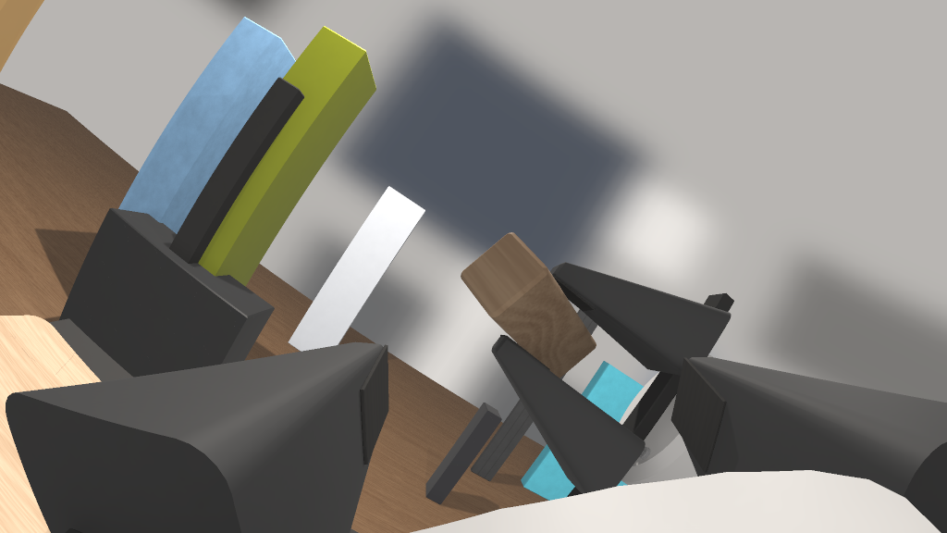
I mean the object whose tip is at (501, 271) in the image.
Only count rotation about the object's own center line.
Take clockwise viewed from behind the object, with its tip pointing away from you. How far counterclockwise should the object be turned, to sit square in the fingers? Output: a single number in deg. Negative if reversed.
-15

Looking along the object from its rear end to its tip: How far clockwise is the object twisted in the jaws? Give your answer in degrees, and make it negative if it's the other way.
-15

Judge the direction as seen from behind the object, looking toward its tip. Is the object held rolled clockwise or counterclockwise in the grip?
Counterclockwise

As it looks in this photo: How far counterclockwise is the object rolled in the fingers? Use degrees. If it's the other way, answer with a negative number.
-15
